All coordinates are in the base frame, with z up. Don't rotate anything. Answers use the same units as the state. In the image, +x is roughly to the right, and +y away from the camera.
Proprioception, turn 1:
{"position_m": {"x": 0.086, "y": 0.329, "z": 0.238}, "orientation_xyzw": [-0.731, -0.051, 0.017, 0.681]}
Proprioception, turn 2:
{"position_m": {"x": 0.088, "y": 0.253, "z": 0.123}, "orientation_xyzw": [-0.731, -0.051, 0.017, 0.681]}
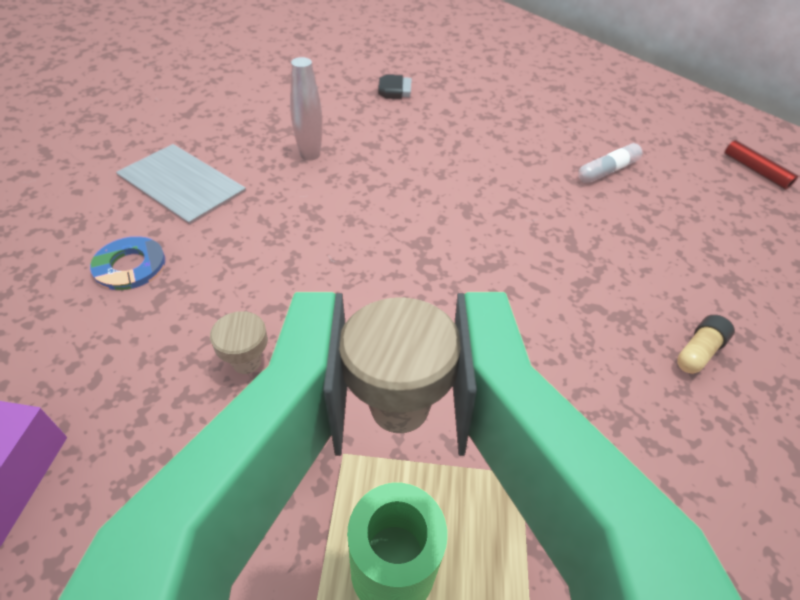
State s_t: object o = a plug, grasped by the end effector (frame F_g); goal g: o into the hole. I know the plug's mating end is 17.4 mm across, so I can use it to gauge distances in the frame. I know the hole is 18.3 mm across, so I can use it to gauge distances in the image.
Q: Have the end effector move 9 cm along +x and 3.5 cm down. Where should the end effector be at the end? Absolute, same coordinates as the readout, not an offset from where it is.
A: {"x": 0.178, "y": 0.253, "z": 0.088}
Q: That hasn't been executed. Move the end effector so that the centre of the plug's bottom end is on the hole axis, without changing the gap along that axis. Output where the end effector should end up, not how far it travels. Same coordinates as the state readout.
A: {"x": 0.091, "y": 0.244, "z": 0.123}
